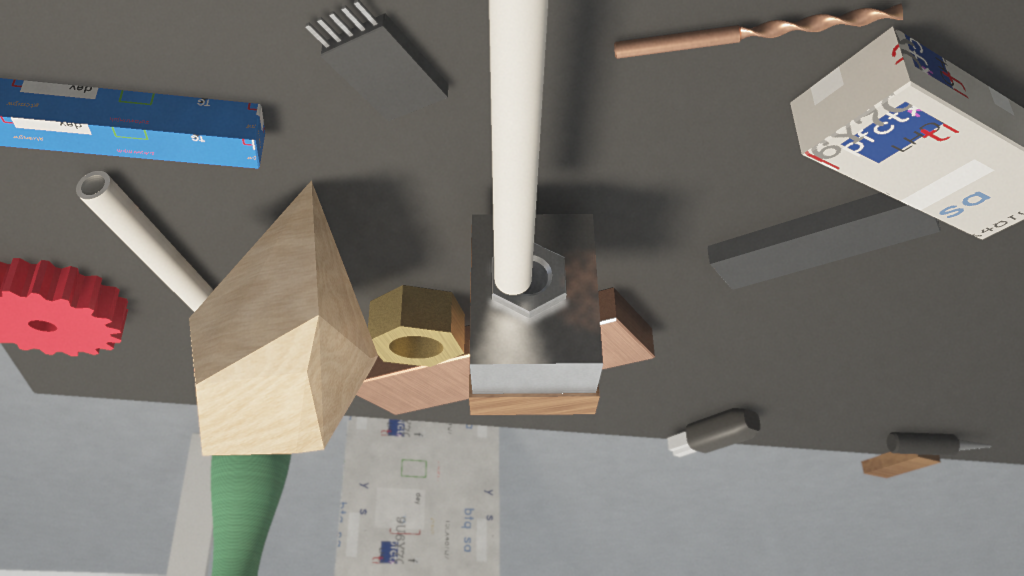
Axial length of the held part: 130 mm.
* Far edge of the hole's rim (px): (529, 258)
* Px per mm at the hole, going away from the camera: 3.1
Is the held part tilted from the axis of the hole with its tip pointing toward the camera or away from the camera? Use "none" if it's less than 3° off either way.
none
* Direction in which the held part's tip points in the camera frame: [-0.01, 0.48, 0.87]
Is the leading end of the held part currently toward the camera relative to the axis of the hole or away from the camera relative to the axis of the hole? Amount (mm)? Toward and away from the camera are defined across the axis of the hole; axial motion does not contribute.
Toward, 4 mm
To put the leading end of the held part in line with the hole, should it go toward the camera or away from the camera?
Away
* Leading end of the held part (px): (513, 278)
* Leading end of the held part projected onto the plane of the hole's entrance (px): (513, 285)
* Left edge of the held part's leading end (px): (494, 277)
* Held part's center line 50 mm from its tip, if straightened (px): (514, 166)
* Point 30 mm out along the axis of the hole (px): (531, 214)
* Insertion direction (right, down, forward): [-0.01, 0.48, 0.88]
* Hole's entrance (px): (528, 275)
